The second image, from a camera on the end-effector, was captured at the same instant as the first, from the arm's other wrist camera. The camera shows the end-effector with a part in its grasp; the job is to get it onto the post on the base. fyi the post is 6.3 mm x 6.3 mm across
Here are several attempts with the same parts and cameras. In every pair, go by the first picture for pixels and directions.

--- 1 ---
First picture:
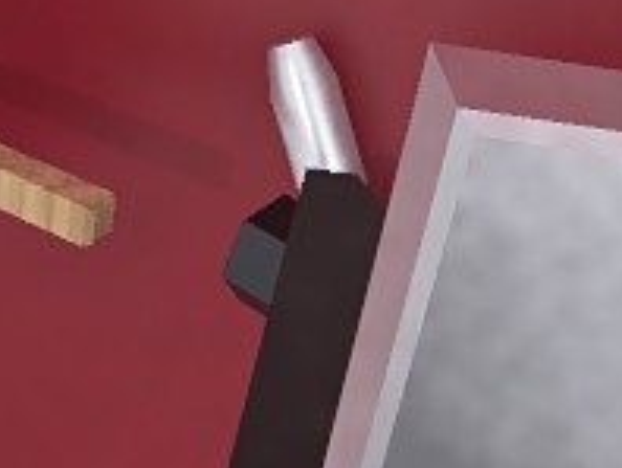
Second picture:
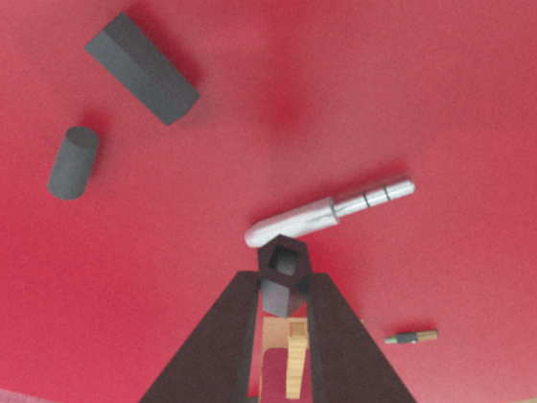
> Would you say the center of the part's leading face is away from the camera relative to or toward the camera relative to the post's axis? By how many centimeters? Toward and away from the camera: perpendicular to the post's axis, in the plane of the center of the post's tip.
0.3 cm toward
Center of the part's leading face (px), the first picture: [260, 246]
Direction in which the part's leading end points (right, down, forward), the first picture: [-0.75, -0.41, 0.52]

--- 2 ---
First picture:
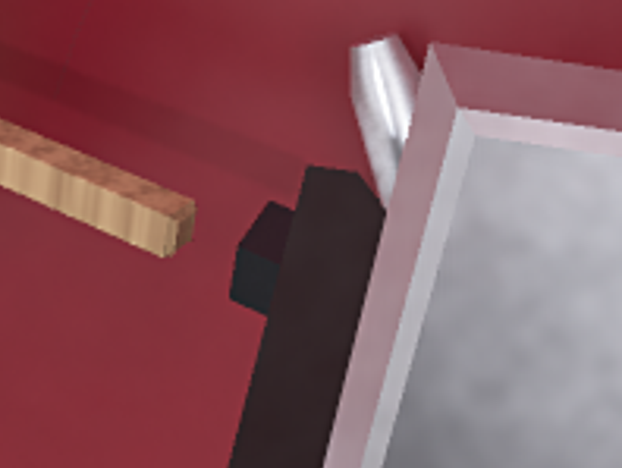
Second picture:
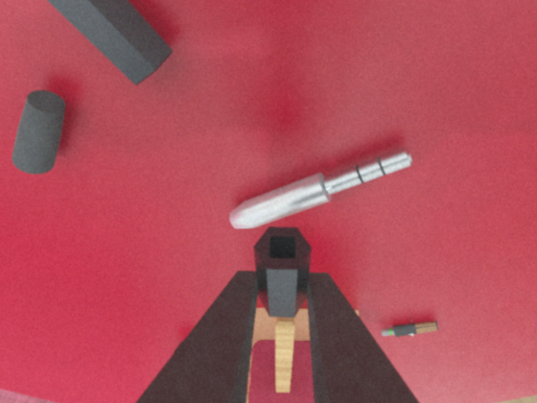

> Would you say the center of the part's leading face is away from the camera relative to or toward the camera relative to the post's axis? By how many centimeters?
0.0 cm
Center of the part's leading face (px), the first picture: [259, 252]
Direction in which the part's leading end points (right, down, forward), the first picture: [-0.84, -0.35, 0.42]

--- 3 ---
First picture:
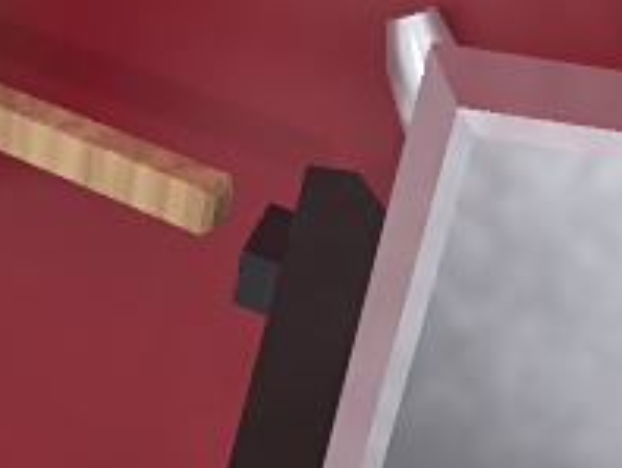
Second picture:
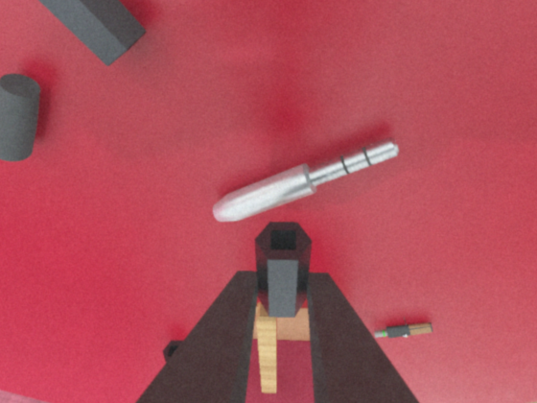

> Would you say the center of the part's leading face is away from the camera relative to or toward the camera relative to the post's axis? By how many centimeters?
0.4 cm away
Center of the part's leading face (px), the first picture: [259, 254]
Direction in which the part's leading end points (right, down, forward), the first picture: [-0.89, -0.32, 0.33]

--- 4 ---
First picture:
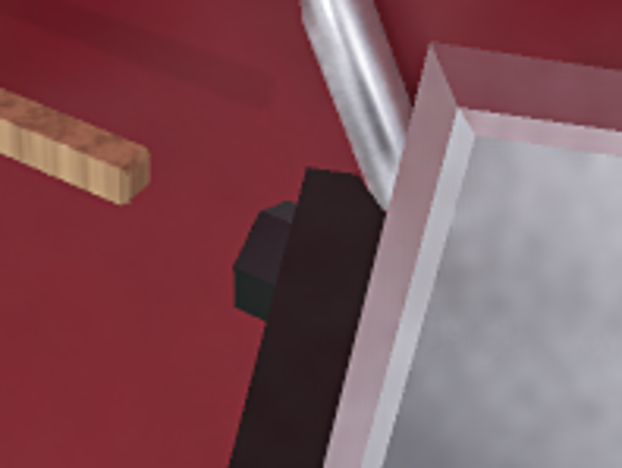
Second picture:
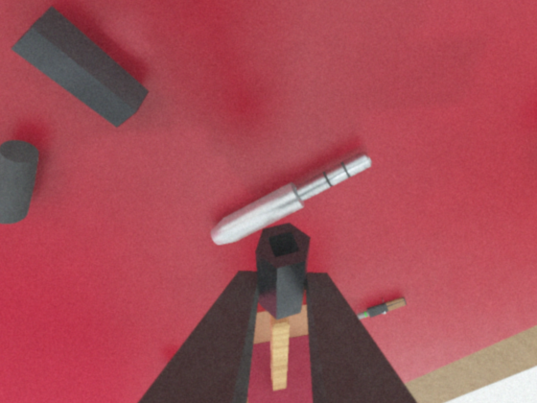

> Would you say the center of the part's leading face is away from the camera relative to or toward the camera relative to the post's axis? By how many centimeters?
0.3 cm toward
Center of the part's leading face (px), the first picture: [259, 252]
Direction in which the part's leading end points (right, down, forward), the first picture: [-0.86, -0.35, 0.38]

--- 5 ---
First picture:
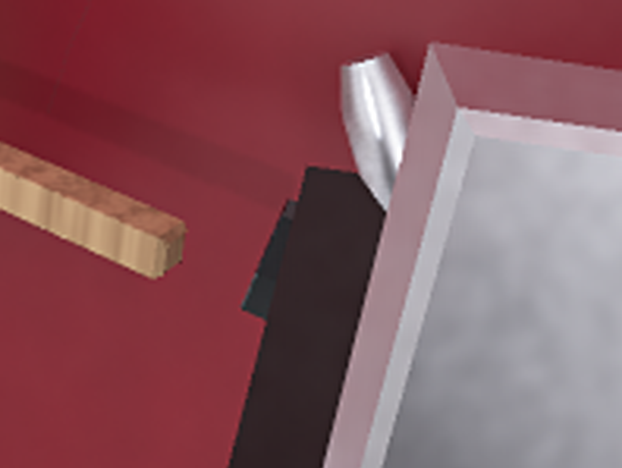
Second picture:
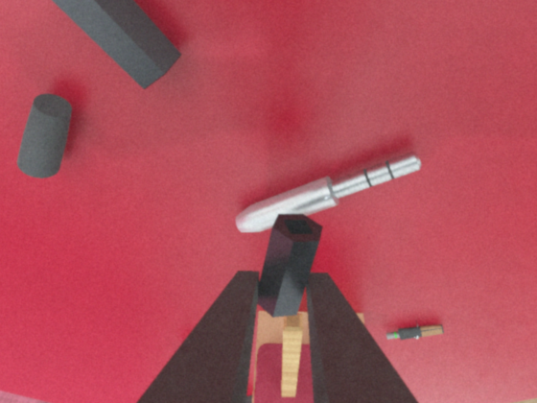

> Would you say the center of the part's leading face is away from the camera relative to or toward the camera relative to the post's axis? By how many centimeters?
0.2 cm toward
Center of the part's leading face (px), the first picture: [263, 252]
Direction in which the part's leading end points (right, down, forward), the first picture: [-0.92, -0.40, 0.05]
